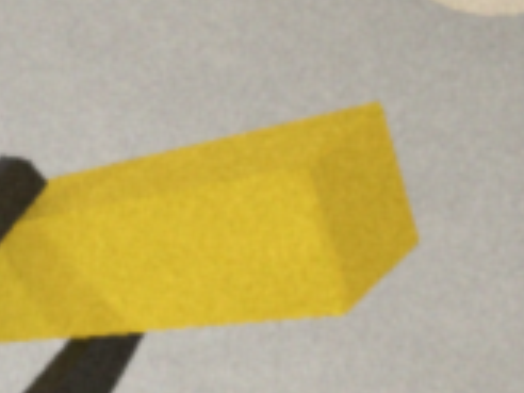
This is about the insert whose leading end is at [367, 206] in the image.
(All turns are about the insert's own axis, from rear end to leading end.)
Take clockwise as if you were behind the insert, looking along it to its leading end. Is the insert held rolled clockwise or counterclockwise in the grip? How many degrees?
Counterclockwise, 20.5 degrees
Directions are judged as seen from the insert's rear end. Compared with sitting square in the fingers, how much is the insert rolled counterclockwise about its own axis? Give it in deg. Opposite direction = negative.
+20.5
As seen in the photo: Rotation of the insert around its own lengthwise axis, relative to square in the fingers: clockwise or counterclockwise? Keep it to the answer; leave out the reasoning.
Clockwise
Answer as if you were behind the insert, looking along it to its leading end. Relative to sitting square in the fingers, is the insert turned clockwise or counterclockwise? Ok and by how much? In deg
Counterclockwise, 20.5 degrees
